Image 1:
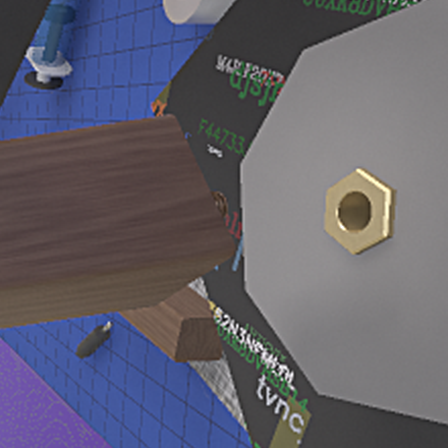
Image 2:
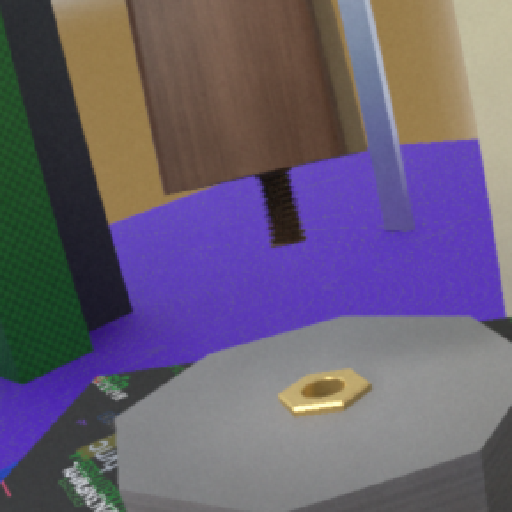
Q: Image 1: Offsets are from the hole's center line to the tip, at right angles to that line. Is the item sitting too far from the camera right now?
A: Yes
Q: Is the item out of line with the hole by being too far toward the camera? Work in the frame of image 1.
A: No
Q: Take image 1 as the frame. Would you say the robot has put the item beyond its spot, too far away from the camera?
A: Yes
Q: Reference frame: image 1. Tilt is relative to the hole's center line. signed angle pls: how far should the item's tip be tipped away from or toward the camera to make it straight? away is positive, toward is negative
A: -5°
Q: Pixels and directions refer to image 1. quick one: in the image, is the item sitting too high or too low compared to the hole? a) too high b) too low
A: a
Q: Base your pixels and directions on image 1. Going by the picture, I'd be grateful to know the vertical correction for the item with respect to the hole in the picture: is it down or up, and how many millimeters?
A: Down, 1.7 mm
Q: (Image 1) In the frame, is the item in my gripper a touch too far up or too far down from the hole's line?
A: up
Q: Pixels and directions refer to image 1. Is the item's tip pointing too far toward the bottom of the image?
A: No
